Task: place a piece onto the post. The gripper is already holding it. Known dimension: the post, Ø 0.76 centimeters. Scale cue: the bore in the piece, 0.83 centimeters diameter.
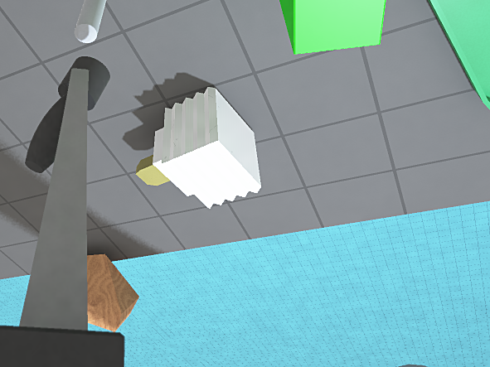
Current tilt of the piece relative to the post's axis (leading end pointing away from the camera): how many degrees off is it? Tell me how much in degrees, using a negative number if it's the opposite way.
-14
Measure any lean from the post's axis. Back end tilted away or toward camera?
away
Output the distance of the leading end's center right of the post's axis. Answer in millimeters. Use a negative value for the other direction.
5
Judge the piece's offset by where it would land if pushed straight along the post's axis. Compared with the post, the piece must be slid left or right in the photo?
Left
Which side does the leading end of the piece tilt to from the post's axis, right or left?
Right
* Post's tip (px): [84, 36]
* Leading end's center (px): [92, 69]
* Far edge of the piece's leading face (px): [90, 81]
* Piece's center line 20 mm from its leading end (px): [62, 119]
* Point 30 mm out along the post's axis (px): [66, 97]
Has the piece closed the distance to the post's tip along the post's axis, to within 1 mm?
No
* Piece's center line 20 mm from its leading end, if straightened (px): [81, 115]
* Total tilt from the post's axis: 19°
